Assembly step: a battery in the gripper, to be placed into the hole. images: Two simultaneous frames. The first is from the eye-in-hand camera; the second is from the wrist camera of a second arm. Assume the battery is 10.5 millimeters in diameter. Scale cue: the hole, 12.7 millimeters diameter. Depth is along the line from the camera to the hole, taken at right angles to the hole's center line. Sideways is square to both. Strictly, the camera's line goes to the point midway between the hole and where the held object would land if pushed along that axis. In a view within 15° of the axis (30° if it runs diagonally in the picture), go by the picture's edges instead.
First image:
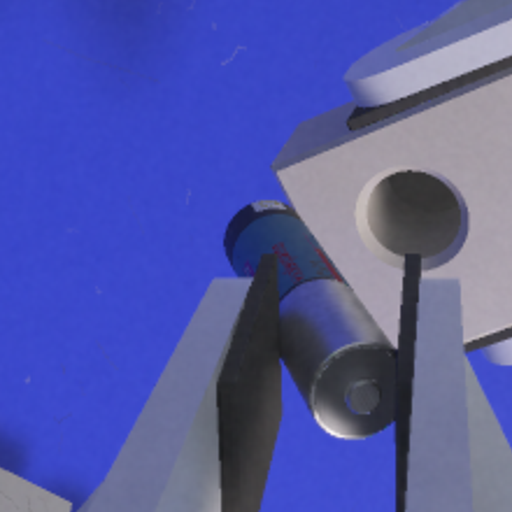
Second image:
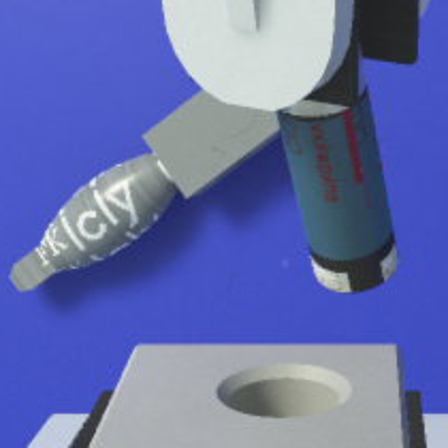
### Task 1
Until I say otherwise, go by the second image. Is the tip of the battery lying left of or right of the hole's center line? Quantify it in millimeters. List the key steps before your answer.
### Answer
Leading end at (356, 264), hole at (284, 389)
Gap along the axis ≈ 9.8 mm
Pushed straight in, it lands at (356, 340)
Its miss has a component of 72.6 px right
Scale that way ≈ 8.43 px/mm
Offset = 72.6 / 8.43 = 8.6 mm
Answer: 8.6 mm right
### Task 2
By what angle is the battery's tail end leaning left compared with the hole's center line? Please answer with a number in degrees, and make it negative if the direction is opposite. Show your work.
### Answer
Leading end at (356, 264)
20 mm back along its center line: (330, 138)
If it were straight, that would be at (356, 104)
The difference has a component of 27.8 px left
At about 8.61 px/mm, that's 27.8 / 8.61 = 3.2 mm
Its tail end leans asin(3.2 / 20) = 9° that way, so its leading end points right
Answer: 9
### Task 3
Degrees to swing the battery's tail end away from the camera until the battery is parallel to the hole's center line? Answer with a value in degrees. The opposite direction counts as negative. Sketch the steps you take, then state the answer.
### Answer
If it were straight, the battery would be seen about 72° from end-on
It's seen about 47° from end-on
Its tail end leans 72 - 47 = 25° towards the camera, so its leading end points away from the camera
Answer: 25
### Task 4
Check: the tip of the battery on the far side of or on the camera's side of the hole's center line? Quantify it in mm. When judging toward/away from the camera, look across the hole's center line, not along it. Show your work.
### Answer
The second image: leading end at (356, 264), hole at (284, 389)
The first image: leading end at (264, 238), hole at (412, 218)
Let g be the gap along the axis, d the offset away from the second image's camera, and s the offset to the right in the second image
s ≈ 8.6 mm
In the second image it looks 14.9 mm out along the axis: 0.92 g + 0.39 d - 0.01 s = 14.9
In the first image it looks -16.6 mm across the axis (right is positive): -0.68 d - 0.74 s = -16.6
Solving: g = 9.9 mm, d = 15.1 mm
Answer: 15.1 mm to the far side
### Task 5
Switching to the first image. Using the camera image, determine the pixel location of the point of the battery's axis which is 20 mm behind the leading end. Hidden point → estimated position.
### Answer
(302, 298)
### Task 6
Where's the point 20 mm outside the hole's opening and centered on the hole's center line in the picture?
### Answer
(385, 287)
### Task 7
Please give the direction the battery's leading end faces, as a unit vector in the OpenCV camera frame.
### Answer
[-0.32, -0.22, 0.92]
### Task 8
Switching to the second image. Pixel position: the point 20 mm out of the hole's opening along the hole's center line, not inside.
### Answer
(281, 218)
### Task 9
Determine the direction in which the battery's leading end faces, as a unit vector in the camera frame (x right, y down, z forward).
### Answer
[0.15, 0.76, 0.63]
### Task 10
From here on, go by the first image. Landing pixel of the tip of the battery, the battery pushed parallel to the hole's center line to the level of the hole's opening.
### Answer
(282, 207)
